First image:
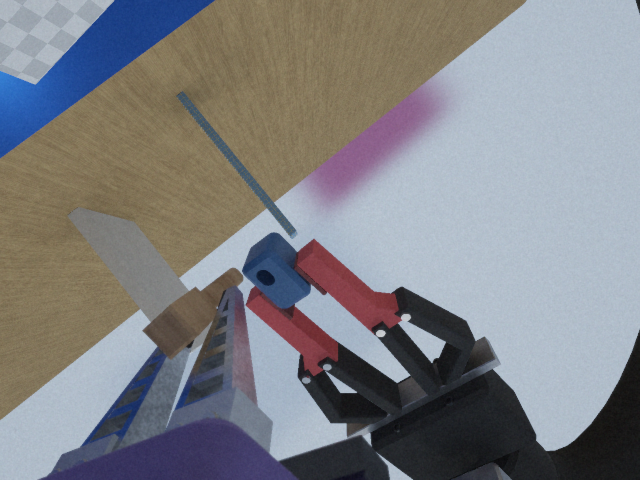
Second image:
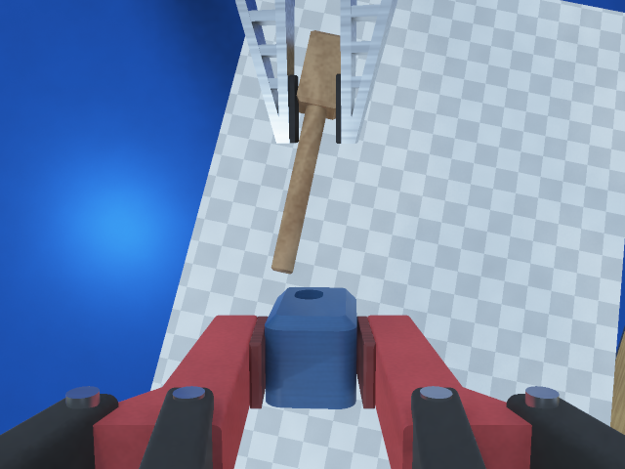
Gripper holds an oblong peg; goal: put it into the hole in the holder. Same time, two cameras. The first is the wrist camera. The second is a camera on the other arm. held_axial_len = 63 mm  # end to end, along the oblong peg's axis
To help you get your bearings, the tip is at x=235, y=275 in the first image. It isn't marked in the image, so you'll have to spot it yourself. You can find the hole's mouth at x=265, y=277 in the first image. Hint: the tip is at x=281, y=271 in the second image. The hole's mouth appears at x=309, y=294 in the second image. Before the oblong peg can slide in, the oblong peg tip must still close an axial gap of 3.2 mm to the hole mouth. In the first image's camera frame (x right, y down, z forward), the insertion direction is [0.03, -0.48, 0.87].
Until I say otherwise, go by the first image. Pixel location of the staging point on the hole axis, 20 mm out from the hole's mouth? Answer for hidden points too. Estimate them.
x=257, y=306
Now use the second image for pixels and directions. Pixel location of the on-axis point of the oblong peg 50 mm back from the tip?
x=321, y=87
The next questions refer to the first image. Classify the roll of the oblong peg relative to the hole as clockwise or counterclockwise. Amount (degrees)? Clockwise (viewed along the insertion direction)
counterclockwise, 4°
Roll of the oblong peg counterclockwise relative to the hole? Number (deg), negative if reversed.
4
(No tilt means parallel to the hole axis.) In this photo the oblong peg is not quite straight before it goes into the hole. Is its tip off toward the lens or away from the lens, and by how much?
Away from the lens, 18°
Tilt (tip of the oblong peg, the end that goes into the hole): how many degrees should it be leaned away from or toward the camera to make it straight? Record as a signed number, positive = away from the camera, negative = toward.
-18°
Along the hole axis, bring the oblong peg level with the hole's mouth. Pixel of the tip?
x=237, y=271
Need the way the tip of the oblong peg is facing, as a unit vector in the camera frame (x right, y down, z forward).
[0.06, -0.15, 0.99]
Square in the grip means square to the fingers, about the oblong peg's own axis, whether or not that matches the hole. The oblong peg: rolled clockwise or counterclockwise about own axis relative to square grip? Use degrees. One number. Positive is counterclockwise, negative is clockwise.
15
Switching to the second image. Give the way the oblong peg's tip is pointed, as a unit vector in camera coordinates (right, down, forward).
[-0.21, 0.97, -0.13]
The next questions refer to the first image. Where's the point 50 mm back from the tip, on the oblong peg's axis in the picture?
x=188, y=316
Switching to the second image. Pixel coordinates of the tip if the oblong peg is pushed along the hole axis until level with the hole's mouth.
x=281, y=284
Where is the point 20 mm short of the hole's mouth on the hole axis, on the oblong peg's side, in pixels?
x=308, y=210
